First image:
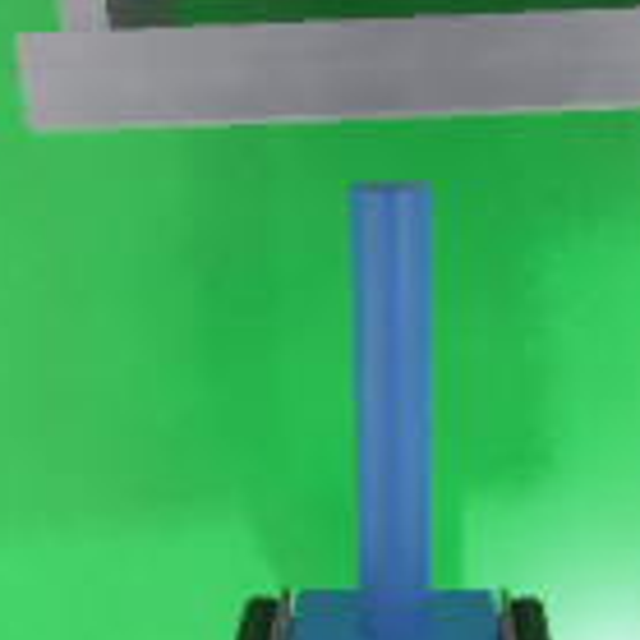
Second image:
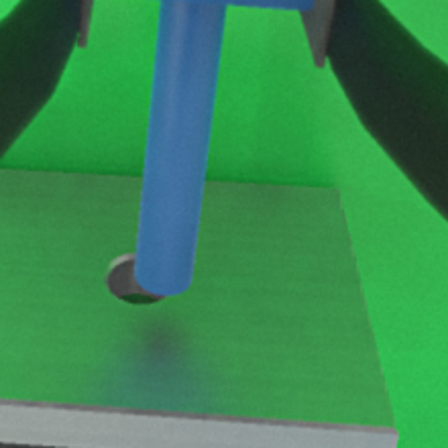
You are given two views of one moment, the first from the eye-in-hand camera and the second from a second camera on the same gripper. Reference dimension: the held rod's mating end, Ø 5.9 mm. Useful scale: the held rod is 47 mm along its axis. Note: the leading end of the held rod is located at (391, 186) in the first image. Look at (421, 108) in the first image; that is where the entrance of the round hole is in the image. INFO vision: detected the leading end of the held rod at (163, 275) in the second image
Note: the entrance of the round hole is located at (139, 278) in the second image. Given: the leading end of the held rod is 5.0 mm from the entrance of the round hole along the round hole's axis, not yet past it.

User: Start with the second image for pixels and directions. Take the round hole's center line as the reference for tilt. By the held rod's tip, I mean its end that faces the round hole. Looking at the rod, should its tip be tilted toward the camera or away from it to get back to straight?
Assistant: away

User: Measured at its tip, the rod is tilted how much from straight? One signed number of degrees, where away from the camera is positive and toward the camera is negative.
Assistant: -2.9°

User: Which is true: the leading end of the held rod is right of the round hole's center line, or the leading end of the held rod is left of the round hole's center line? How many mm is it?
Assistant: 2.5 mm right

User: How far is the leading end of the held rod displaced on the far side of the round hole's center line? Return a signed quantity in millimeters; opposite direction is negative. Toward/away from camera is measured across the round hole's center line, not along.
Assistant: -4.5
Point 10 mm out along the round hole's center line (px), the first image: (426, 249)
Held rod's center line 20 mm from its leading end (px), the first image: (392, 456)
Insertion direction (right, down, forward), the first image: [-0.04, -0.93, -0.37]
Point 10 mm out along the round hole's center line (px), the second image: (142, 206)
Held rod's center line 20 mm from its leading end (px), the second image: (181, 107)
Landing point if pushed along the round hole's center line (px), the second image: (160, 310)
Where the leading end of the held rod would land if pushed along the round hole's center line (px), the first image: (387, 112)

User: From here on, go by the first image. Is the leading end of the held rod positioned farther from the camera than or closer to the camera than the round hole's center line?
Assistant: Closer

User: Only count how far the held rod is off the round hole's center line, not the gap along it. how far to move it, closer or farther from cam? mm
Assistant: farther, 4.6 mm

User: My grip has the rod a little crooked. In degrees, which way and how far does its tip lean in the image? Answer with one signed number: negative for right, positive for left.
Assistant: -2.2°

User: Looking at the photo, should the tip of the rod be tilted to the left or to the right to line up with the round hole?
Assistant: To the left.
